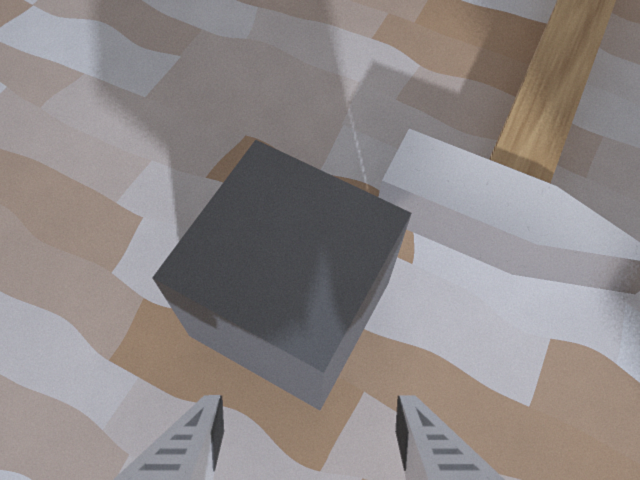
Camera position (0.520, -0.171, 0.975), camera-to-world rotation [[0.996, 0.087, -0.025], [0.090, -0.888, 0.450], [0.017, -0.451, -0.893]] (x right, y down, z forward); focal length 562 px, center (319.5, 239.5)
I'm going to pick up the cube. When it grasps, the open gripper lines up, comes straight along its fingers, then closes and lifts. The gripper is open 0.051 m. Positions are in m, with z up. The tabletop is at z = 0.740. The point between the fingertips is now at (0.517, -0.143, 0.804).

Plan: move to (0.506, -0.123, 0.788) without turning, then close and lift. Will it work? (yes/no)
no

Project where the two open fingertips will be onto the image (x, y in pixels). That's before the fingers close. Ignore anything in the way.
(208, 359) and (360, 359)

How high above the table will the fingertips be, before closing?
0.048 m
